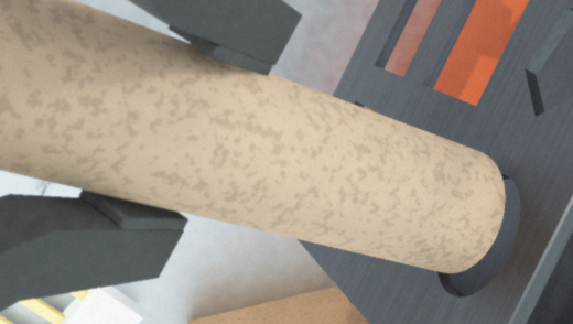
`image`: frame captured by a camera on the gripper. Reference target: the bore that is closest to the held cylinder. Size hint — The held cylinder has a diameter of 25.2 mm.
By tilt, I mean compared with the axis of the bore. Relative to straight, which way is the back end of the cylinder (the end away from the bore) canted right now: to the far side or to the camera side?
Camera side
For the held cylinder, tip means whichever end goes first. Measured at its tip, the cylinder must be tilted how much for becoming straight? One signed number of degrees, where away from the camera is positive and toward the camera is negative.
-12°
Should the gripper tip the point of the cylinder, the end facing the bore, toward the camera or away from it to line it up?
Toward the camera
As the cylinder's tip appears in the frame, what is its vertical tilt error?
Tip tilted up
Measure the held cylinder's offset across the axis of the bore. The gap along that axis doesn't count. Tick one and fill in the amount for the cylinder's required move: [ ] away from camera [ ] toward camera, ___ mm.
Toward camera, 5 mm
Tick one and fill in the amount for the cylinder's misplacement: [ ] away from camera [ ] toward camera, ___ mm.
Away from camera, 5 mm
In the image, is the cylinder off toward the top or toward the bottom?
Top
